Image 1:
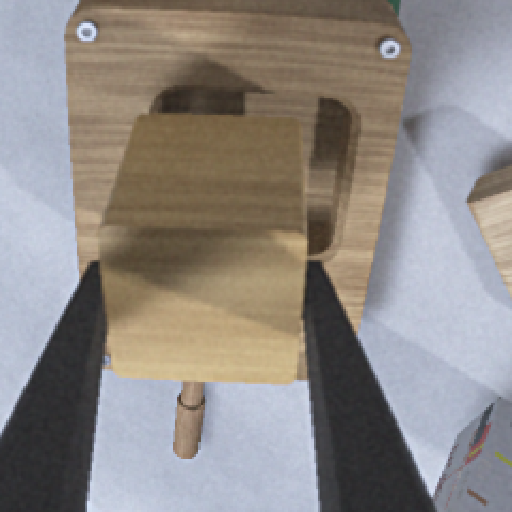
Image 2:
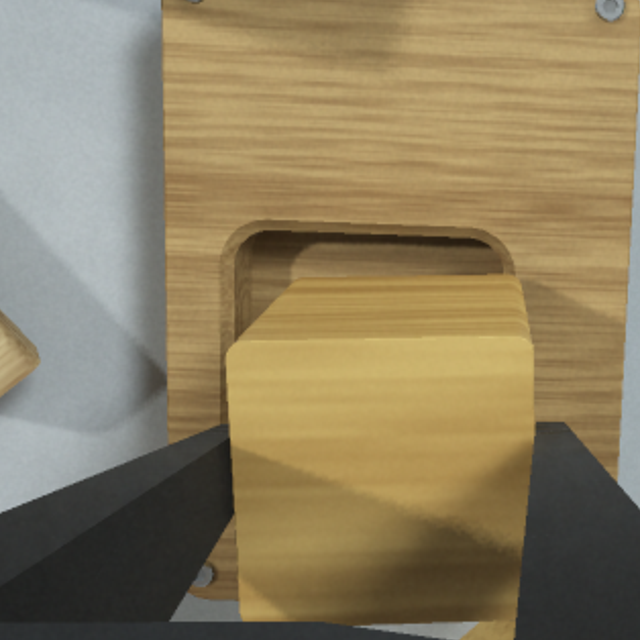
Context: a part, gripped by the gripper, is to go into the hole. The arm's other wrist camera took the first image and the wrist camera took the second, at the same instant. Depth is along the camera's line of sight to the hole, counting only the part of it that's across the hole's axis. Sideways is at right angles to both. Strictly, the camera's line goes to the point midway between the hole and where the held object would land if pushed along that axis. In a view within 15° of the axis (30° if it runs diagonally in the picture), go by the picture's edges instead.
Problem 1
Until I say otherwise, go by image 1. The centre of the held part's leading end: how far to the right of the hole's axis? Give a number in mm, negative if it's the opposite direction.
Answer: -7.8
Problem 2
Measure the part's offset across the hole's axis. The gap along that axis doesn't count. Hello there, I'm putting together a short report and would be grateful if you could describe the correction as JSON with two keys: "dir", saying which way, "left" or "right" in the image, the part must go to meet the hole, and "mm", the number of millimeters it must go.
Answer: {"dir": "right", "mm": 7.8}
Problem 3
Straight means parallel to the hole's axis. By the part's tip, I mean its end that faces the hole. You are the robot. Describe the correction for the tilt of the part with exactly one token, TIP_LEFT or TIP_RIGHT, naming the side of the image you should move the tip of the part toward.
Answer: TIP_LEFT
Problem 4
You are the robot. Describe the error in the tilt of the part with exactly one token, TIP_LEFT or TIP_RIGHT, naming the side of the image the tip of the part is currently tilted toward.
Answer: TIP_RIGHT
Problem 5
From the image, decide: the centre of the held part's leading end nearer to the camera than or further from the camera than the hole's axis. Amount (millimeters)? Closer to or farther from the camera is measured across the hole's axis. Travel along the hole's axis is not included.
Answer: nearer, 1.9 mm
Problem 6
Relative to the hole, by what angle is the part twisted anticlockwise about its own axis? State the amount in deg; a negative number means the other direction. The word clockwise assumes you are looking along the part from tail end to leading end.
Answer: +3
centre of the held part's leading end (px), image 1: (217, 186)
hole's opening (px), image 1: (250, 181)
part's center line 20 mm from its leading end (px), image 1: (211, 234)
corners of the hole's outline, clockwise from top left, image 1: (157, 91), (356, 103), (331, 261), (156, 252)
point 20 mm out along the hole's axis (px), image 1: (251, 227)
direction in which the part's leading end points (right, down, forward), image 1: [0.06, -0.62, 0.78]
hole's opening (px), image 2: (366, 368)
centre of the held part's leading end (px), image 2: (409, 387)
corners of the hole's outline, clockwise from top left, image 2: (231, 229), (504, 240), (495, 499), (232, 491)
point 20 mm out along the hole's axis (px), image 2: (347, 399)
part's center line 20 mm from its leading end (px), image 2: (400, 423)
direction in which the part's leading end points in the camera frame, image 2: [-0.06, -0.17, 0.98]
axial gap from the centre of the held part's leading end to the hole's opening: 6.0 mm
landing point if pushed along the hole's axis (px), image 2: (412, 378)
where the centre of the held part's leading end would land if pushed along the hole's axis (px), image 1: (218, 174)
